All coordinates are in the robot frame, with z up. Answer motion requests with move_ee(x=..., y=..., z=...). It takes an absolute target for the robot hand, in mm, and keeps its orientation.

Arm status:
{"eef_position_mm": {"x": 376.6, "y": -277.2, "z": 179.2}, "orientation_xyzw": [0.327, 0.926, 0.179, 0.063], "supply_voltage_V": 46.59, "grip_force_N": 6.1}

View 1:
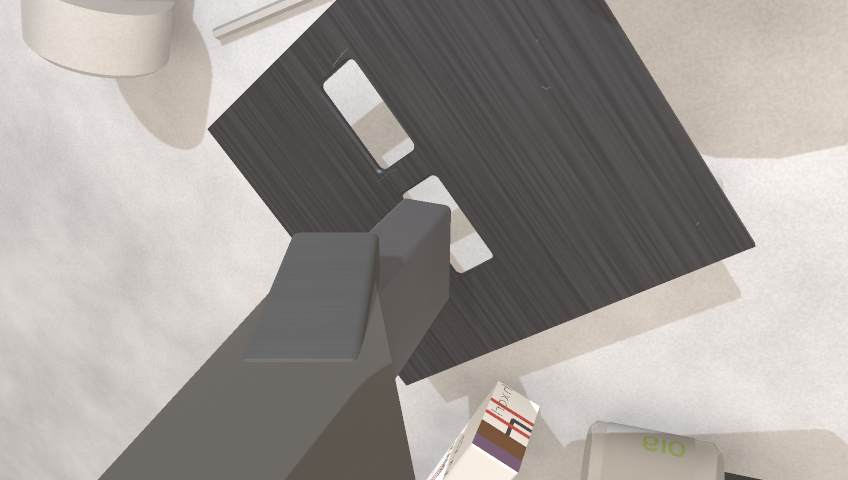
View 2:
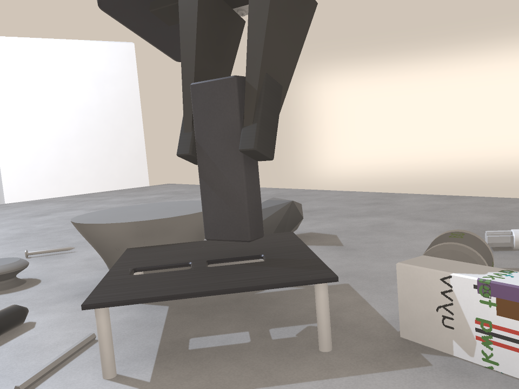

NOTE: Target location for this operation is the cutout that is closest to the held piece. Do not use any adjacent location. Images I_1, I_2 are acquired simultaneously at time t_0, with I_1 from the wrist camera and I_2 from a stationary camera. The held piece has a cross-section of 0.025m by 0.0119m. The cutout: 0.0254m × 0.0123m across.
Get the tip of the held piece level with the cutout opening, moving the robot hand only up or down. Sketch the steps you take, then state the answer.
Now at {"x": 376.6, "y": -277.2, "z": 179.2}
Move by {"x": 0.0, "y": 0.0, "z": -10.1}
x: 376.6 + 0.0 = 376.6
y: -277.2 + 0.0 = -277.2
z: 179.2 - 10.1 = 169.1
So: move_ee(x=376.6, y=-277.2, z=169.1)
